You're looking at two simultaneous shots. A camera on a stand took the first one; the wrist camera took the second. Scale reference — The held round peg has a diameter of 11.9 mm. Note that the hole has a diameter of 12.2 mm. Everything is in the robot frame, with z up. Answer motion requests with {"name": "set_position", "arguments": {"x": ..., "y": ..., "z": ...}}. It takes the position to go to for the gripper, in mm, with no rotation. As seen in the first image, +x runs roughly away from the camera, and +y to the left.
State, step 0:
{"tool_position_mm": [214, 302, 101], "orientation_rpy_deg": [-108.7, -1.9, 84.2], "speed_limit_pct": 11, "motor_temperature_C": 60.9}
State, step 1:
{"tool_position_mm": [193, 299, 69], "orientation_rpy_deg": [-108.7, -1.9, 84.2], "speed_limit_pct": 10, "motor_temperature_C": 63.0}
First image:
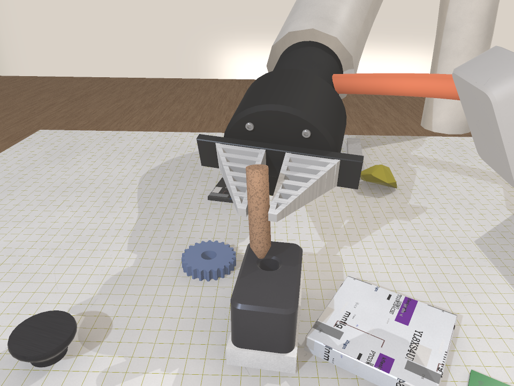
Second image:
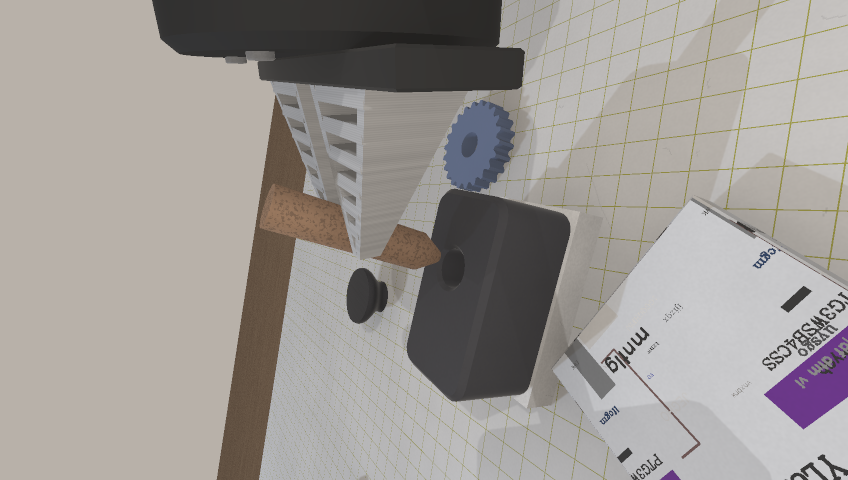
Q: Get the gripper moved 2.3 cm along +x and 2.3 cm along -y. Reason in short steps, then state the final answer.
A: Now at [193, 299, 69]
Move by [23, -23, 0]
x: 193 + 23 = 216
y: 299 - 23 = 276
z: 69 + 0 = 69
So: {"name": "set_position", "arguments": {"x": 216, "y": 276, "z": 69}}
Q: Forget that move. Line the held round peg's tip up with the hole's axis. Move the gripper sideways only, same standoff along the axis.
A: {"name": "set_position", "arguments": {"x": 191, "y": 294, "z": 69}}
